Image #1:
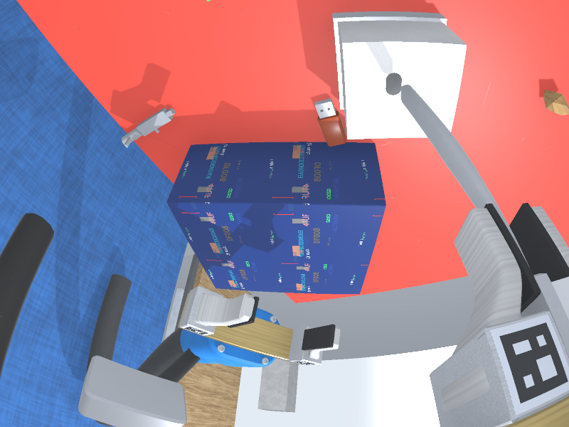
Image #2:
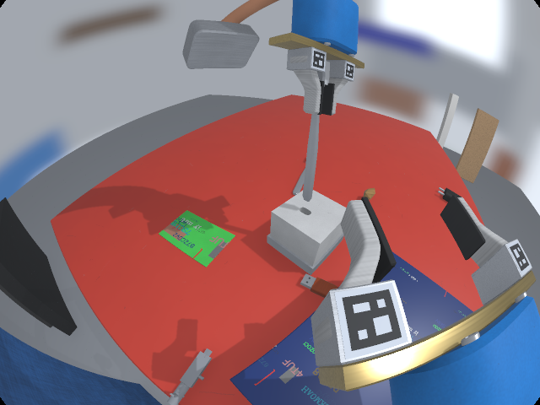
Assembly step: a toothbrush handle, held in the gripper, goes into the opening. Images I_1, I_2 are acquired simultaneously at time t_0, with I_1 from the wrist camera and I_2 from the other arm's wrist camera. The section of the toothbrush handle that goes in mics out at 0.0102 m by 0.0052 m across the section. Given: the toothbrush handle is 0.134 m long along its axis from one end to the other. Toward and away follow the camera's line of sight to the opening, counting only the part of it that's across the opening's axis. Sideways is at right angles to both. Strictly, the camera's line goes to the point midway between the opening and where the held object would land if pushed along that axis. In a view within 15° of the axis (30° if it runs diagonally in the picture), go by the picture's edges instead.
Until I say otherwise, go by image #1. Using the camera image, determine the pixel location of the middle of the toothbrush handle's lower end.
(403, 91)
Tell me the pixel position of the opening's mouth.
(393, 84)
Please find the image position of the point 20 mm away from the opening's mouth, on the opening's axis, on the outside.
(401, 104)
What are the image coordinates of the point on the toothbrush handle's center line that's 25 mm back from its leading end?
(422, 114)
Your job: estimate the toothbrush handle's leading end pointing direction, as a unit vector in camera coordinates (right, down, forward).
[-0.01, -0.70, 0.72]
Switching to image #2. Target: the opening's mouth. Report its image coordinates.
(305, 211)
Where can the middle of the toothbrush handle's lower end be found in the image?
(306, 200)
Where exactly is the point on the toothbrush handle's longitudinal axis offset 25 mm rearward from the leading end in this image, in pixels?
(309, 177)
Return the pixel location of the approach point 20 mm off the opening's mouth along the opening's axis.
(308, 195)
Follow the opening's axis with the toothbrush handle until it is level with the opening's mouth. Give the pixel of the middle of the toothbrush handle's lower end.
(305, 208)
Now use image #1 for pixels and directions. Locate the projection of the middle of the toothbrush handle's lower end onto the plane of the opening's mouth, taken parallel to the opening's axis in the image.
(399, 80)
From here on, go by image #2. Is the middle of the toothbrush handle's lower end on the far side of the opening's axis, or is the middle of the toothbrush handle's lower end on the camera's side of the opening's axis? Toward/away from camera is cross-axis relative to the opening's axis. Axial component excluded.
far side
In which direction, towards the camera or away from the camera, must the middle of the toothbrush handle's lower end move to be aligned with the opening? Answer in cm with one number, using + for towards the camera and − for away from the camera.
+0.35
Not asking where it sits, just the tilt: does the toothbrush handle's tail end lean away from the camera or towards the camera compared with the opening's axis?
away
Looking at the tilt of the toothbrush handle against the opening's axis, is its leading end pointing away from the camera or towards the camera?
towards
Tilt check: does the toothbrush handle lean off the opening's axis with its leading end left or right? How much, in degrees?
2.6° right
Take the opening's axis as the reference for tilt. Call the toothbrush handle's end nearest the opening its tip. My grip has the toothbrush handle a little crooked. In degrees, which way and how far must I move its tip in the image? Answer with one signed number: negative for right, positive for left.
2.6°
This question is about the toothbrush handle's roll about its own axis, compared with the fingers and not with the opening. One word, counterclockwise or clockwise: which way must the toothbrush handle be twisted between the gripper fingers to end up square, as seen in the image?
clockwise
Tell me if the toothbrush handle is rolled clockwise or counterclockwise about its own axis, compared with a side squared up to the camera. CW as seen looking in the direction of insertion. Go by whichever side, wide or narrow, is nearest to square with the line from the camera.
clockwise
